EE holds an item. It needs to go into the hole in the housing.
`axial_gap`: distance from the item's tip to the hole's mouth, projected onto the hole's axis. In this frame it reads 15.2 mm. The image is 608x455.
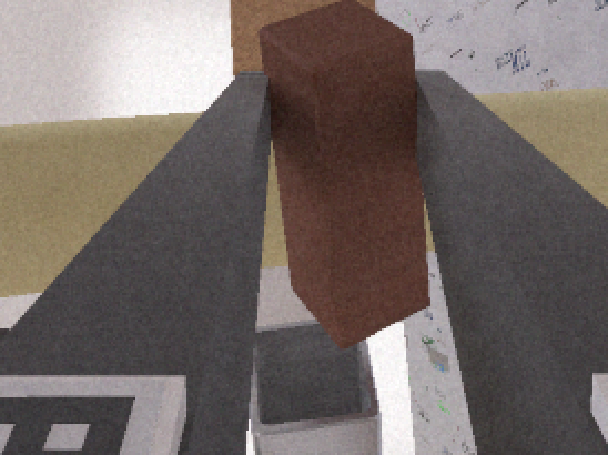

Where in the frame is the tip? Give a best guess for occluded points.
(359, 298)
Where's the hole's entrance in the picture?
(309, 369)
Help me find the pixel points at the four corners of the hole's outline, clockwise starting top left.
(253, 332), (355, 318), (372, 411), (259, 426)
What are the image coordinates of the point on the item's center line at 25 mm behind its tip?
(347, 173)
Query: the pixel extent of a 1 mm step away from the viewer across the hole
5.0
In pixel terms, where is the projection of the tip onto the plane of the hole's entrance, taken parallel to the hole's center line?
(363, 361)
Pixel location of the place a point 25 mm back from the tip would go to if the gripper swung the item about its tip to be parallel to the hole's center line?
(353, 183)
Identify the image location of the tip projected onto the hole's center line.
(304, 307)
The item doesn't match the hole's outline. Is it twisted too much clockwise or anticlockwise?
anticlockwise
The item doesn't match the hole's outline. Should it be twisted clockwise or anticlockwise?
clockwise
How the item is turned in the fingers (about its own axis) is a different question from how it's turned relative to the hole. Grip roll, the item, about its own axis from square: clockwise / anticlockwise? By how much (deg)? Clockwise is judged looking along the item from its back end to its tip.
29° anticlockwise
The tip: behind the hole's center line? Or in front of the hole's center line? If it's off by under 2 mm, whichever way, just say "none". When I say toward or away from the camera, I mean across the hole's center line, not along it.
none
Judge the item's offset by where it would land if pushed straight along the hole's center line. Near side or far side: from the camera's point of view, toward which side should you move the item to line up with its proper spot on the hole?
Near side
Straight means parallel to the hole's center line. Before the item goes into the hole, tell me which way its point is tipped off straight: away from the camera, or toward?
Toward
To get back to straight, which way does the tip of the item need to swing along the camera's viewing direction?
Away from the camera
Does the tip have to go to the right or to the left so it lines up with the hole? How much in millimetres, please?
9.4 mm left
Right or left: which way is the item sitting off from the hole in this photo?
right
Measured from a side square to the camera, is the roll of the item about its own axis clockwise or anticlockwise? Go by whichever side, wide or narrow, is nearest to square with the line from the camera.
Anticlockwise
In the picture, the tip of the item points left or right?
right
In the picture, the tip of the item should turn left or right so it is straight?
left
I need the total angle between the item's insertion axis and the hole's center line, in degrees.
6
